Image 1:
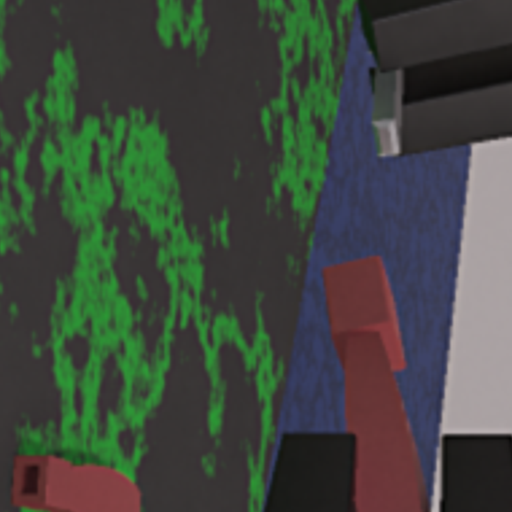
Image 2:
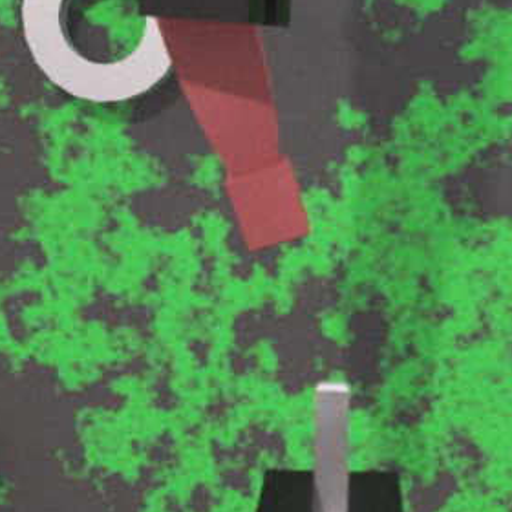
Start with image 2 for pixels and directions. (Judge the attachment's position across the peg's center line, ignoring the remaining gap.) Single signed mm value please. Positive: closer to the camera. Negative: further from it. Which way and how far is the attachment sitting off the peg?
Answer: -4.5

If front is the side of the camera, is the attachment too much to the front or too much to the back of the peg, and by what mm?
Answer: Too much to the back, 4.5 mm.

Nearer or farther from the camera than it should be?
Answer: farther

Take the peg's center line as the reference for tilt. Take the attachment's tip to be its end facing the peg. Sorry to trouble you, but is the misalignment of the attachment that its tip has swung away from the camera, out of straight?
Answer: Yes

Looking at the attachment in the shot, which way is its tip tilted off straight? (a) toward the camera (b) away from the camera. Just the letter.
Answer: b

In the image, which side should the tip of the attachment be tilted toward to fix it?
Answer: Left

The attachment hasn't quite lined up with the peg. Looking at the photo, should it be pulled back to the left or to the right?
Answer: It should be pulled back to the right.

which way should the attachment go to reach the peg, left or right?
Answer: right
